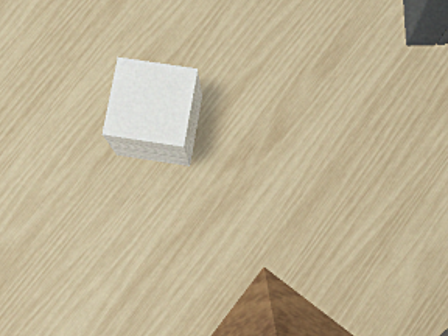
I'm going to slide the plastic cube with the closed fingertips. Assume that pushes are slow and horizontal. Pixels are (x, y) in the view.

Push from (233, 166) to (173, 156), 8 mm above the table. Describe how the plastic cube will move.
It slides, and turns clockwise by about 25° (seen from above).
